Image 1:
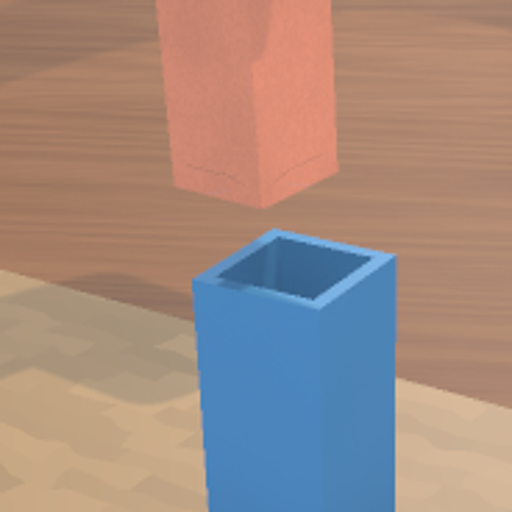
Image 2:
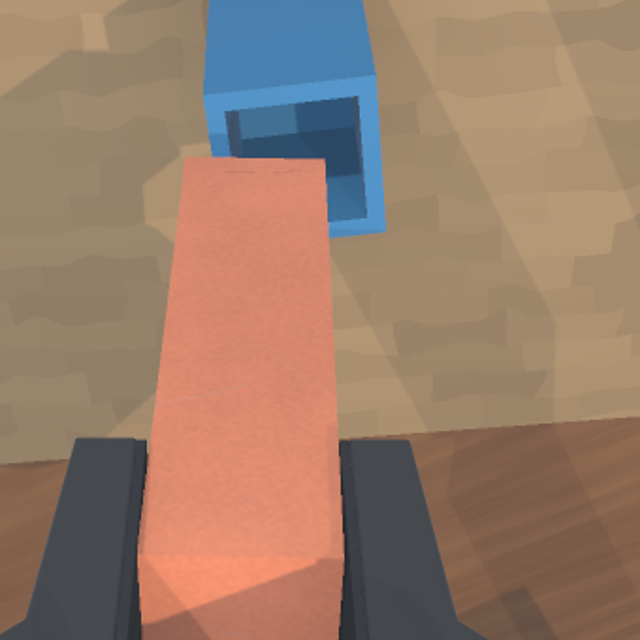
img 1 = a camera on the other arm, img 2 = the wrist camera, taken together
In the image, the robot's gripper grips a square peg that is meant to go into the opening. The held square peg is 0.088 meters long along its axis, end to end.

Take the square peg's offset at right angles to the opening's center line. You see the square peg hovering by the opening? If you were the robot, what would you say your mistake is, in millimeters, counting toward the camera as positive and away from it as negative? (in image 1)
-3 mm
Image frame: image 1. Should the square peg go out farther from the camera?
No
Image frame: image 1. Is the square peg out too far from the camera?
Yes
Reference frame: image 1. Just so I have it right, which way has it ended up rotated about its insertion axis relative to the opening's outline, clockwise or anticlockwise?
Clockwise
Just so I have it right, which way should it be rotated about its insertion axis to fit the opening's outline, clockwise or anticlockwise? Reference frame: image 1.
Anticlockwise
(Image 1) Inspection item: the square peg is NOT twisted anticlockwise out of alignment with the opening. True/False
True
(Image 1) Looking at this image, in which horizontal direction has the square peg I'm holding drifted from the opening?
To the left.
